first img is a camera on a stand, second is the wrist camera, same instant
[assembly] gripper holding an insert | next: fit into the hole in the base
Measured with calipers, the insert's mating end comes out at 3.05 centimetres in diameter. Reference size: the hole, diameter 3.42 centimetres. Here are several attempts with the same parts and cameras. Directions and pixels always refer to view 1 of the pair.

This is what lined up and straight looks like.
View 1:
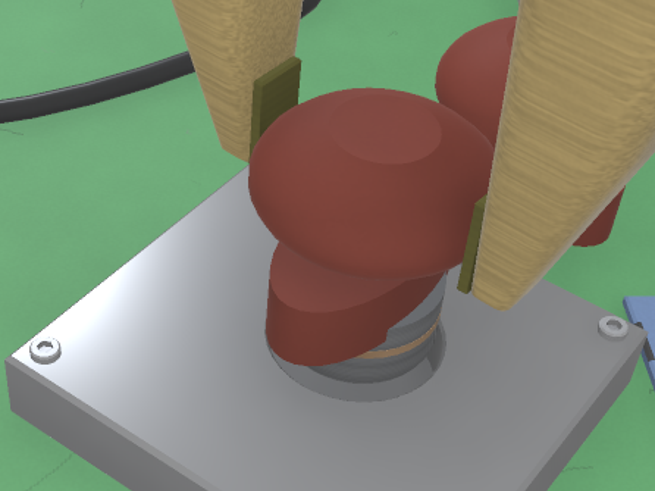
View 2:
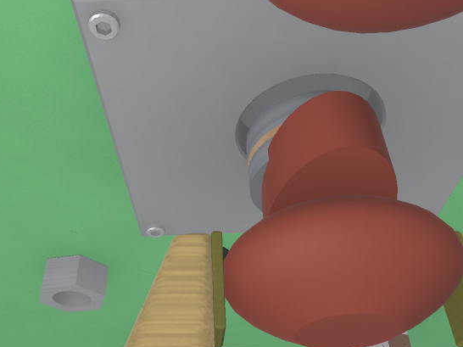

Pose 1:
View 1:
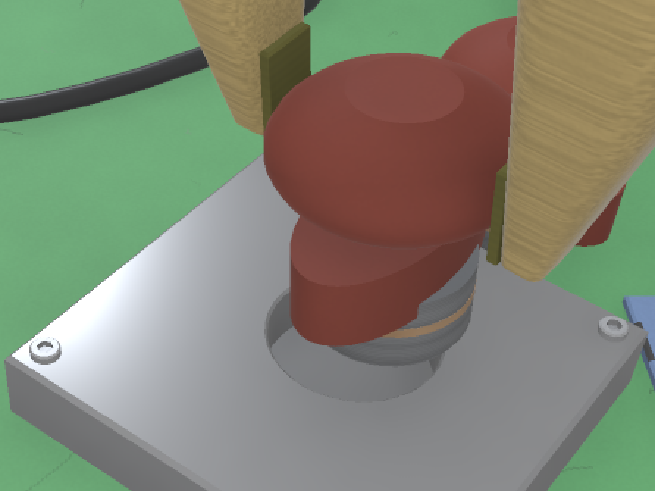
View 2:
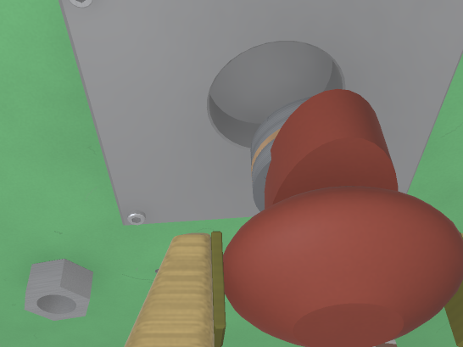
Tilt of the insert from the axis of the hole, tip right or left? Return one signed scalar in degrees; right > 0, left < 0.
4

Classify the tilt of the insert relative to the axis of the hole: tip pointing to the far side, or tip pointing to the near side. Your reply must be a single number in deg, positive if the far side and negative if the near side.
-1

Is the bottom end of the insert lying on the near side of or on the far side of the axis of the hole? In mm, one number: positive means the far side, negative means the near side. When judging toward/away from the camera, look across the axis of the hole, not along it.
-6

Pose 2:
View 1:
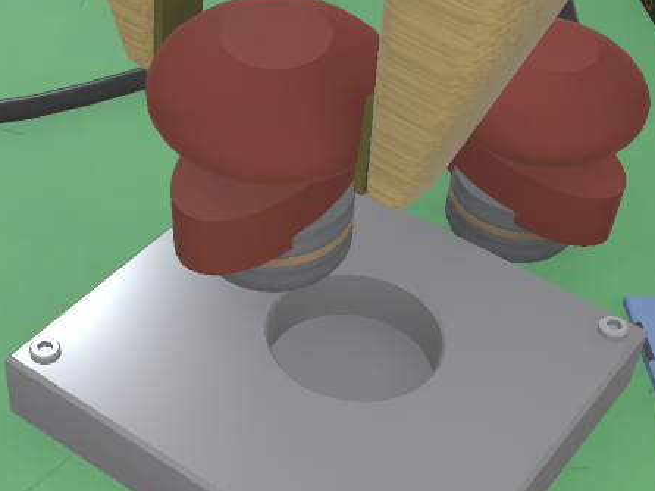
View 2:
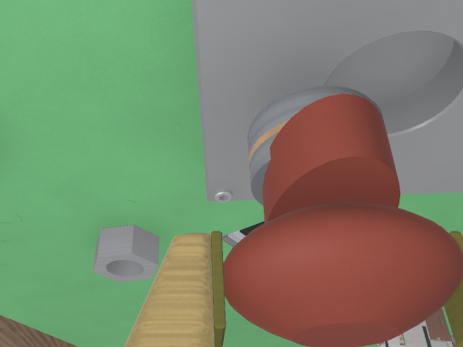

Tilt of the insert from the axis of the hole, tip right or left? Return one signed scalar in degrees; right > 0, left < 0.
2

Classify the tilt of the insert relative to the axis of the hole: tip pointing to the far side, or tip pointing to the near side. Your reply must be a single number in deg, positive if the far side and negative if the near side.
3

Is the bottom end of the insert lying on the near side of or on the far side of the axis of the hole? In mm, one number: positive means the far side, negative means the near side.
12
